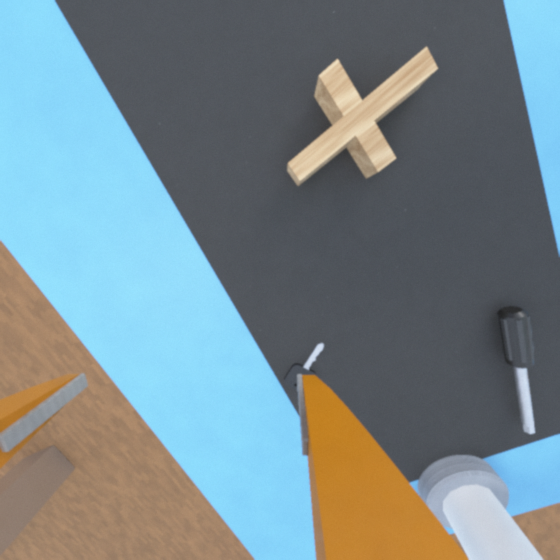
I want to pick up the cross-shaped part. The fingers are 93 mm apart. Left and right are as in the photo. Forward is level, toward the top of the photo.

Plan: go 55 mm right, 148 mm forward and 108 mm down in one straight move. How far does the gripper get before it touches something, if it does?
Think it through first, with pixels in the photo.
Path of the gripper's tip: (190, 379) to (305, 108)
Height above the table: 123 mm to 15 mm
After 173 mm, a finger hits the cross-shaped part at (366, 126).
Answer: About 173 mm
